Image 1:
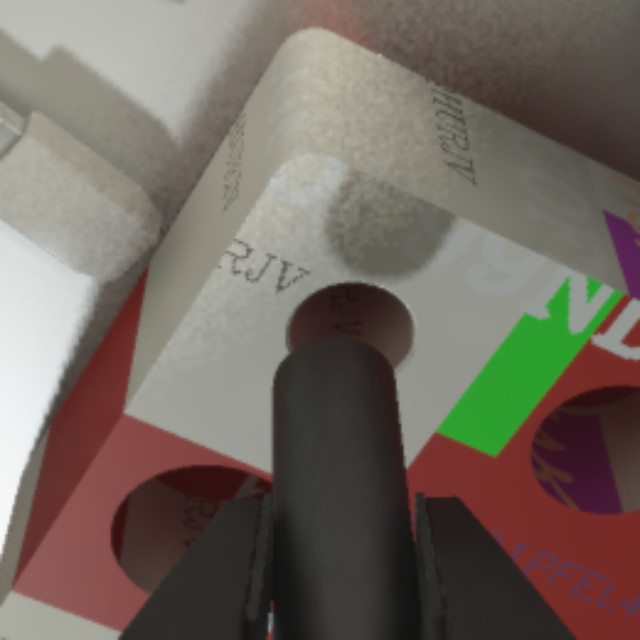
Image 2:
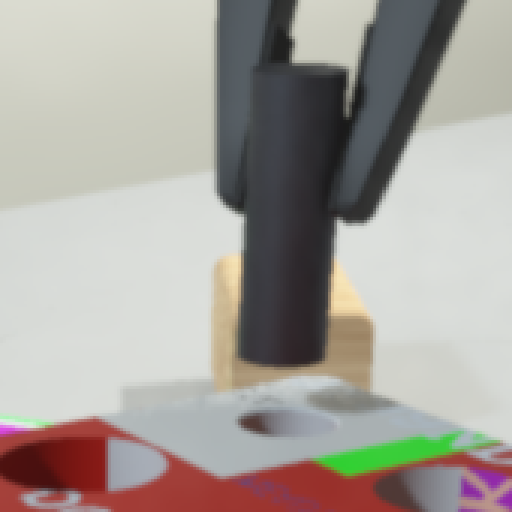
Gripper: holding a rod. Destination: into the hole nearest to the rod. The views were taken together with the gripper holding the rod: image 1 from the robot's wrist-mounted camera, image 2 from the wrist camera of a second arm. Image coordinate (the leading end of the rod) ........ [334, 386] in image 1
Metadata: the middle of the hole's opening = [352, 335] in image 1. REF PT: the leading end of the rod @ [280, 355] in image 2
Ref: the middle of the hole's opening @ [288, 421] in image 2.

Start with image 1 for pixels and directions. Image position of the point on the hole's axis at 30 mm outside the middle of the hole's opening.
[357, 500]
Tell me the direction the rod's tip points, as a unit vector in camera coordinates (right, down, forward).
[-0.03, -0.43, 0.90]
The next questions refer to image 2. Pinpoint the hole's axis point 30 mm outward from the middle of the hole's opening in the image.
[296, 253]
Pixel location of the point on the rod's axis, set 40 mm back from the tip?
[297, 122]
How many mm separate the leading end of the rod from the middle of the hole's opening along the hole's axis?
11 mm
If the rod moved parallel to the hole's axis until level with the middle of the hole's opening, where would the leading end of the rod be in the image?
[278, 417]
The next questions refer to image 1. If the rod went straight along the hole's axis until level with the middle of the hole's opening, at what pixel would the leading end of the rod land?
[333, 329]
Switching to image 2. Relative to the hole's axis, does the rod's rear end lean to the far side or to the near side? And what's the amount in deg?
near side, 0.8 deg
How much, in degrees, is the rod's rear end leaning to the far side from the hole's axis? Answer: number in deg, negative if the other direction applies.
-0.8
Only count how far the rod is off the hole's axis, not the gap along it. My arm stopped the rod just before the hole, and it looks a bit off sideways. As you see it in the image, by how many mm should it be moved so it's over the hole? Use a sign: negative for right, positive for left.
-2 mm
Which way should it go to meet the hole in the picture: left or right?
Right
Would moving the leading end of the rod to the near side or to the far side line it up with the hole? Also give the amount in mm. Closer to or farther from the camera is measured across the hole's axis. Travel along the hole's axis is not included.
near side, 2 mm
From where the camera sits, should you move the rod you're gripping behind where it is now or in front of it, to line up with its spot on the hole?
In front
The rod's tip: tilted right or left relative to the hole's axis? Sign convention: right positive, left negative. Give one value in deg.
-1.3
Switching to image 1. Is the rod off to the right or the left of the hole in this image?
The left
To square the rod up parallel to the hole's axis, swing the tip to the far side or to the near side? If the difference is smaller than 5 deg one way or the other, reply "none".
none
